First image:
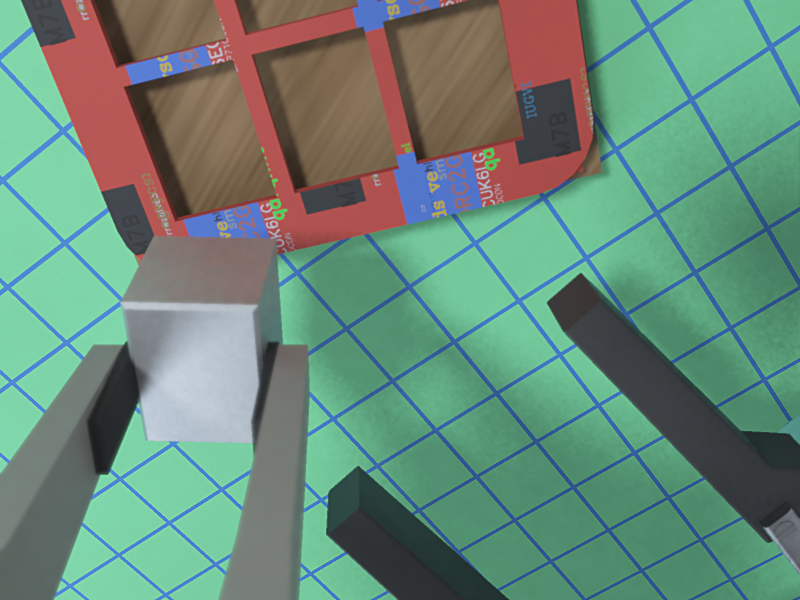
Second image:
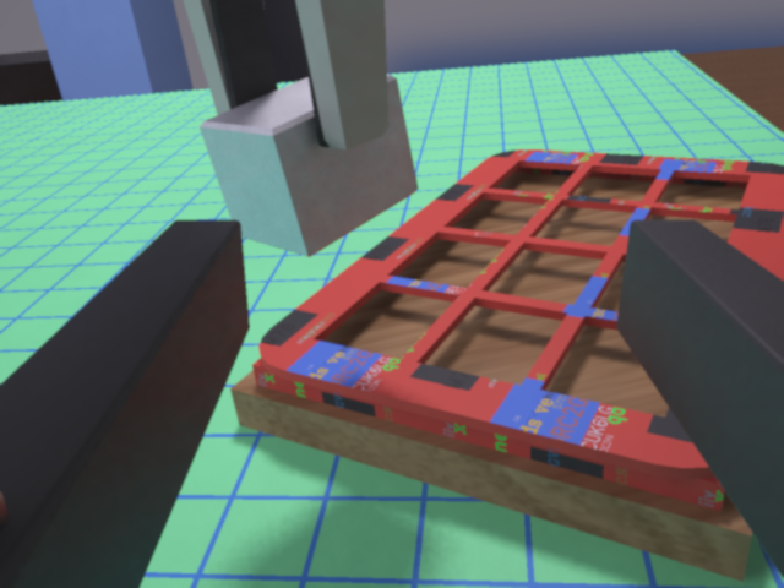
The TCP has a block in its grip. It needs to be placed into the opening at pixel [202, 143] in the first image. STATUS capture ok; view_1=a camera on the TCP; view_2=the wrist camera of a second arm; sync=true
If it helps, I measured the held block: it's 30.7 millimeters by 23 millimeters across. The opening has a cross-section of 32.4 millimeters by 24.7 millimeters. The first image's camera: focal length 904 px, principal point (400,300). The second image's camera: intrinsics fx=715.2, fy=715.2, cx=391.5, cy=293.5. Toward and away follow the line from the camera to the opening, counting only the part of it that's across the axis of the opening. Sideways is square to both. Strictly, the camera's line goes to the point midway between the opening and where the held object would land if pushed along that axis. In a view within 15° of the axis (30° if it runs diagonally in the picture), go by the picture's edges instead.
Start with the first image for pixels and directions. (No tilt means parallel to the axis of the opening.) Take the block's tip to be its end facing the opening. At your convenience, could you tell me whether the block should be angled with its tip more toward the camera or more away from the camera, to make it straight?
Away
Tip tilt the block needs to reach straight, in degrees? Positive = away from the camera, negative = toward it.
+6°
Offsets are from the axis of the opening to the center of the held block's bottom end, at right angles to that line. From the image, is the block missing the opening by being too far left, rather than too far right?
No
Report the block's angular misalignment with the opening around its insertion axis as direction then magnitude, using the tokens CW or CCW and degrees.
CW 14
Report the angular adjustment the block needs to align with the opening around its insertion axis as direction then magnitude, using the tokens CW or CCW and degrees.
CCW 14
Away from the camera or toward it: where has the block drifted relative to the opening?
Away from it
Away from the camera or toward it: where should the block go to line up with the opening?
Toward it
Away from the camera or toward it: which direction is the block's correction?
Toward the camera.
